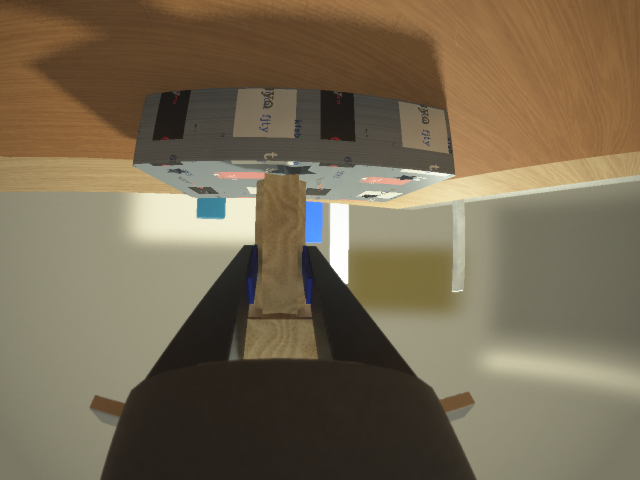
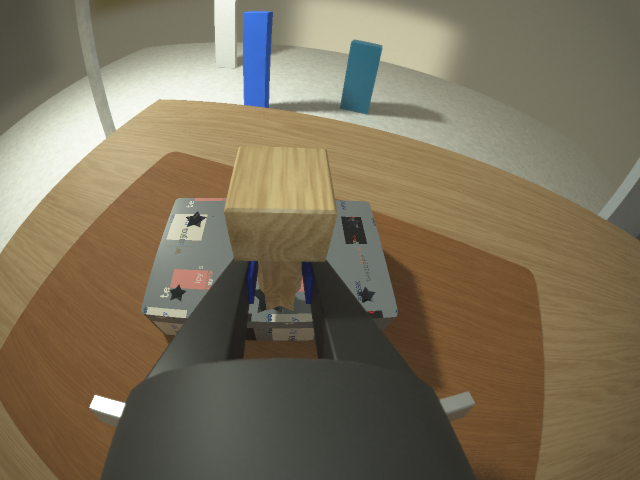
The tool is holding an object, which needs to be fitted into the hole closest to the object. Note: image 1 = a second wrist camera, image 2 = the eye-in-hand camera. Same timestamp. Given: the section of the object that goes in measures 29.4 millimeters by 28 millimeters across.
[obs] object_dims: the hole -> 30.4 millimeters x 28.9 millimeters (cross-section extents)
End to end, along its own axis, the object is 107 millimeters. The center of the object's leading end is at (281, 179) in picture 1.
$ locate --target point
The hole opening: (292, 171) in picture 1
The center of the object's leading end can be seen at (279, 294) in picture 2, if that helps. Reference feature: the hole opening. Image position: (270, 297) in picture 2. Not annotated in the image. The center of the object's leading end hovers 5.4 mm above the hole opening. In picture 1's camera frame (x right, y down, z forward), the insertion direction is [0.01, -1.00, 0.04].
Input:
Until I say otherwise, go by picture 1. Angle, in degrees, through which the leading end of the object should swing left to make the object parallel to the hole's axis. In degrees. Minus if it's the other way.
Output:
0.1

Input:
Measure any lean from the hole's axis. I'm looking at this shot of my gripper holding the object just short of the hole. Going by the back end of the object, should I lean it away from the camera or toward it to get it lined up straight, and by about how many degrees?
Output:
Away from the camera, 1.8°

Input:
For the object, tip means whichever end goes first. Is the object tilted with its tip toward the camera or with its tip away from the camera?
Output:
It's tilted 1.8° with its tip away from the camera.
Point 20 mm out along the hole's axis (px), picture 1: (292, 204)
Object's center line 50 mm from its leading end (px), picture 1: (279, 267)
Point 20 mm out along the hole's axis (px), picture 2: (270, 283)
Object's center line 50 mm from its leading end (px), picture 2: (280, 255)
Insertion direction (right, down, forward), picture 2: [-0.11, 0.65, 0.75]
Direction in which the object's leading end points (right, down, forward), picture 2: [-0.11, 0.63, 0.77]
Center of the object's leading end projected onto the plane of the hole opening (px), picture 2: (279, 298)
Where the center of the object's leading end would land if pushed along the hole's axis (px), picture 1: (281, 170)
